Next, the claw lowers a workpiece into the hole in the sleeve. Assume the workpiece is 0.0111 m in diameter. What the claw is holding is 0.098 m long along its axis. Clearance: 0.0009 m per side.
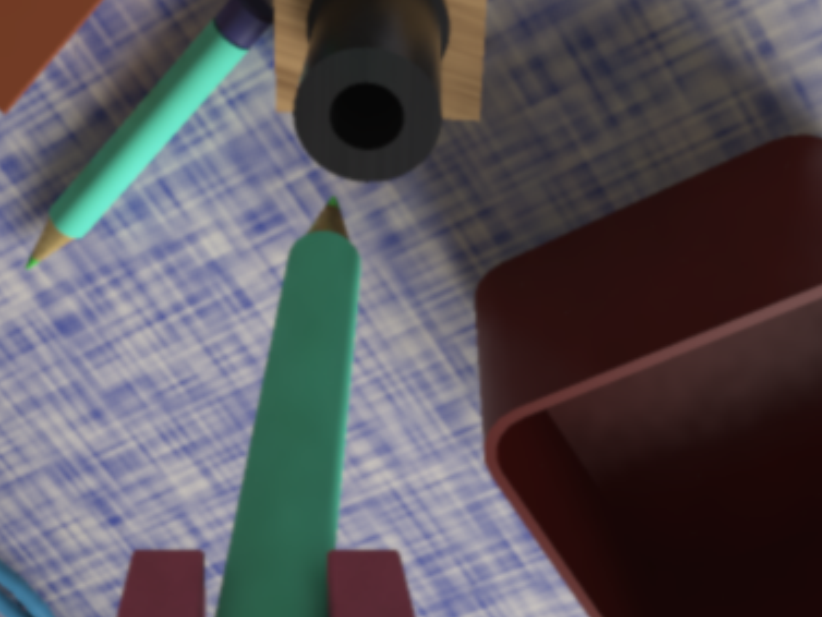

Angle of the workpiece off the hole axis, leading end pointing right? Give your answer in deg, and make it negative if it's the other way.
-0.4
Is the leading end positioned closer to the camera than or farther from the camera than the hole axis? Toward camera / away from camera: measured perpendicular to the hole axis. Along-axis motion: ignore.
farther
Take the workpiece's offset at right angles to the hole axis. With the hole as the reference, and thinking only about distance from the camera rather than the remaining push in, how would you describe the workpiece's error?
Further from the camera than the target
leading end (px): [333, 199]
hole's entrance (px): [366, 116]
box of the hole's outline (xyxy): [329, 82, 404, 150]
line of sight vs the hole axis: 25.5°
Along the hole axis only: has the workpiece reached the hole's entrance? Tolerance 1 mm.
no
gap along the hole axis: 10.1 mm
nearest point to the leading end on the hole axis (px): [363, 143]
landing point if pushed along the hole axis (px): [338, 170]
